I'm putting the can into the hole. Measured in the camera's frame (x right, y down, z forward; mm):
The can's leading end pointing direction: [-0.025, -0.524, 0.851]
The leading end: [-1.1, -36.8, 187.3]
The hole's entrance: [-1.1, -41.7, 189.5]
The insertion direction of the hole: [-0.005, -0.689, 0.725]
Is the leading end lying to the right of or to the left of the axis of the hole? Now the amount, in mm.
0.0 mm
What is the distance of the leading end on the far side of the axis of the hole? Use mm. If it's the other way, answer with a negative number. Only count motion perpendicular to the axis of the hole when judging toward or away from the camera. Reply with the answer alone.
2.0
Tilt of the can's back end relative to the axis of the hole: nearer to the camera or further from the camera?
nearer
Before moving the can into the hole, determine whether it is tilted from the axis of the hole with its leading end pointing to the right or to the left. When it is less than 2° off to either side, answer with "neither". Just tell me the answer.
neither
